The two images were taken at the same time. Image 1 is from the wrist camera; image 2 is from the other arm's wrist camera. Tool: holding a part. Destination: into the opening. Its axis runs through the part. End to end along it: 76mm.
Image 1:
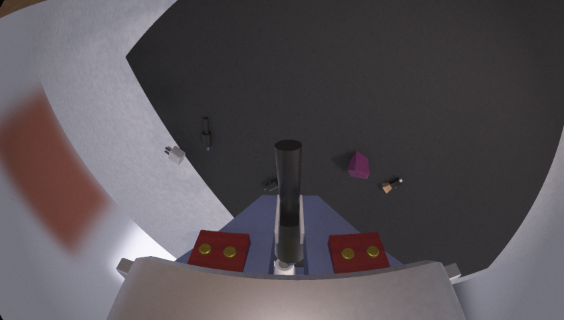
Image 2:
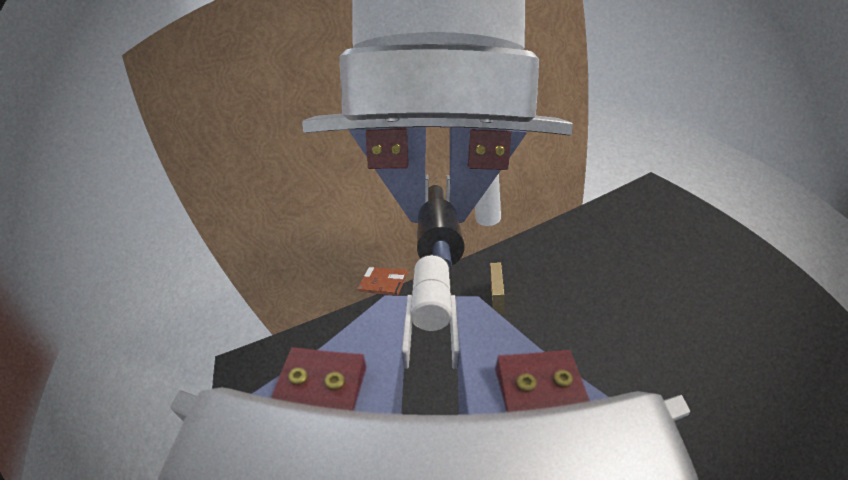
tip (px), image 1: (290, 261)
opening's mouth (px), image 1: (284, 263)
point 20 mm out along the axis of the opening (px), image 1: (284, 245)
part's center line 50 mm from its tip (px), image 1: (289, 199)
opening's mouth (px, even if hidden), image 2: (431, 269)
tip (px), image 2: (442, 265)
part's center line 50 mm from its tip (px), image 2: (436, 210)
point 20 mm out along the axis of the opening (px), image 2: (431, 240)
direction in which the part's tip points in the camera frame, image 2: [0.01, 0.48, -0.88]
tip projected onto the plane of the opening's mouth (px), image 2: (442, 269)
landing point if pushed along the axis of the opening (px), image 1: (290, 263)
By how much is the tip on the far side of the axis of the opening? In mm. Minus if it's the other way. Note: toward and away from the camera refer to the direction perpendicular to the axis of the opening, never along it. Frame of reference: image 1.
0.1
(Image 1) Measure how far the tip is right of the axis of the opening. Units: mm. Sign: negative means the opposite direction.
3.9
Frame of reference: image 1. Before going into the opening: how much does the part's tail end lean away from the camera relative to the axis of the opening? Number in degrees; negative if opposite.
1
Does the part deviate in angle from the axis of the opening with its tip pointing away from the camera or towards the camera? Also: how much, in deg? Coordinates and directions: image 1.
towards, 1°
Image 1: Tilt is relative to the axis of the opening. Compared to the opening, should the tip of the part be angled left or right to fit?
Left.
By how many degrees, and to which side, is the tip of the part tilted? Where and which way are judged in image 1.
2° to the right
